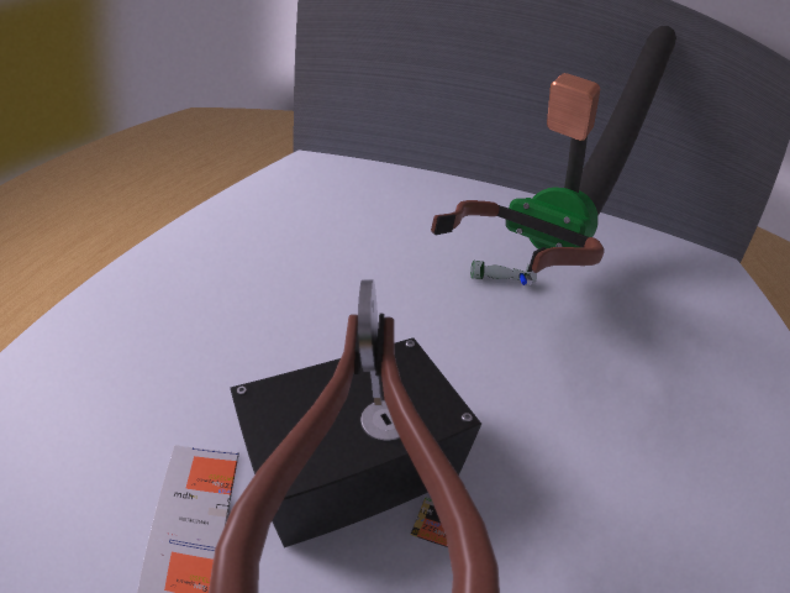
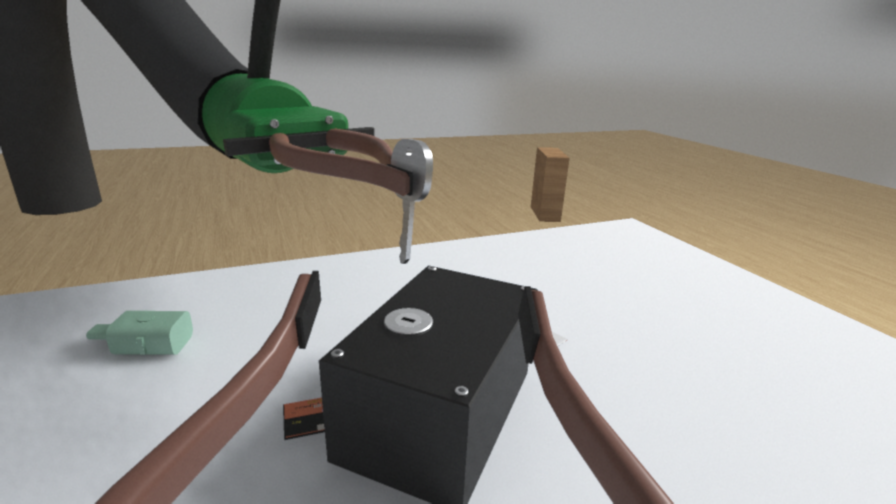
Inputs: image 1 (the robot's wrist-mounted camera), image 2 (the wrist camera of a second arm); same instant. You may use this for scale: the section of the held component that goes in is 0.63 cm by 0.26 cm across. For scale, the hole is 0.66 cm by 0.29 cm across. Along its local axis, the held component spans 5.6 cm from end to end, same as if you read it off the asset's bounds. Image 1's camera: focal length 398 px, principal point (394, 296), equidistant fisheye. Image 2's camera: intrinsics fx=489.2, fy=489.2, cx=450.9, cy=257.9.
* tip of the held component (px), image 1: (378, 404)
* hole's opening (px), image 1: (386, 419)
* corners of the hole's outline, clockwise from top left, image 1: (380, 415), (385, 413), (392, 423), (386, 425)
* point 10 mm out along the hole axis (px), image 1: (387, 405)
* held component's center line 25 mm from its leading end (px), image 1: (373, 363)
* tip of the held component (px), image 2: (403, 263)
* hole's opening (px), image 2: (408, 319)
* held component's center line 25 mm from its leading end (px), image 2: (407, 210)
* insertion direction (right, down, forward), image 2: [-0.04, 0.91, 0.41]
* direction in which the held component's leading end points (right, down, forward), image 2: [-0.10, 0.95, 0.28]
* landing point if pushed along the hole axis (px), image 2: (403, 307)
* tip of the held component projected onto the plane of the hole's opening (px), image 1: (375, 437)
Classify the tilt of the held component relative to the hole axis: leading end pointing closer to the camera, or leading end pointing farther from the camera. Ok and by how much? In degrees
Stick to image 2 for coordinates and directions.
7° closer
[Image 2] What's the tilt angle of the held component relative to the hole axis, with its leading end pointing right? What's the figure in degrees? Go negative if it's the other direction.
-4
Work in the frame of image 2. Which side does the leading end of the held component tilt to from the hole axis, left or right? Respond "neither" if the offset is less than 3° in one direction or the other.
left
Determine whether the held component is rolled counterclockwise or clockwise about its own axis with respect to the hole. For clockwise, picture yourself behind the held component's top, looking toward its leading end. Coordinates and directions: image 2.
clockwise
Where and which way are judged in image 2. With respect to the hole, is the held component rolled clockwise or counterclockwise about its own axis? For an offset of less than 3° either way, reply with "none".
clockwise
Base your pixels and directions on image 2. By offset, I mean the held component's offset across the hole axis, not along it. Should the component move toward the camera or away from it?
toward
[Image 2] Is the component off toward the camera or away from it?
away
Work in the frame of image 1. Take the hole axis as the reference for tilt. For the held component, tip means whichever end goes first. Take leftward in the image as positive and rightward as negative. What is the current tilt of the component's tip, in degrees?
-7°
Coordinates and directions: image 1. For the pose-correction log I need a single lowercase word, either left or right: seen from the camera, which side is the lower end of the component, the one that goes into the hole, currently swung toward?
right
